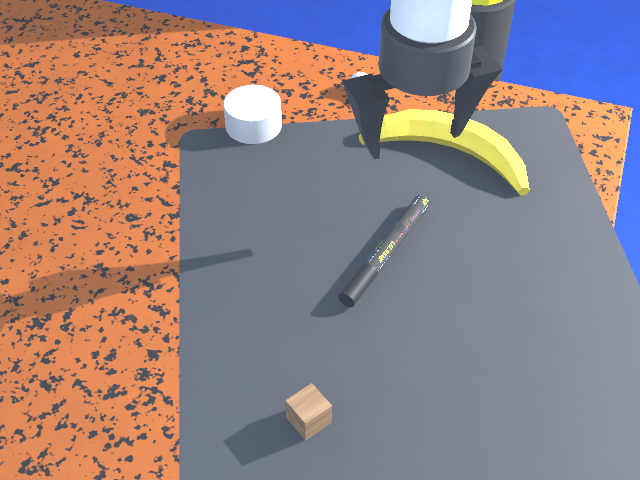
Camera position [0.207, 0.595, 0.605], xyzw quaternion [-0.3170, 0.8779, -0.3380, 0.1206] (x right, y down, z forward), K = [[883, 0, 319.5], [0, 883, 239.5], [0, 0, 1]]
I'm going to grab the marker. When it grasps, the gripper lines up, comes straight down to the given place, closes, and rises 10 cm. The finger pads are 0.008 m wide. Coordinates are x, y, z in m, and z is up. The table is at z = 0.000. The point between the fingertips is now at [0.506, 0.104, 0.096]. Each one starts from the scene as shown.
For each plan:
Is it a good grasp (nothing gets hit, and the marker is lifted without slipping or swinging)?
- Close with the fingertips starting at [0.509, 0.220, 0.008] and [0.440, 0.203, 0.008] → Yes.
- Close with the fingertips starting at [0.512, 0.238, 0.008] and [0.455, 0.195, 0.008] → No.
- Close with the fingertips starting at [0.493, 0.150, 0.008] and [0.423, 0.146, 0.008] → No.
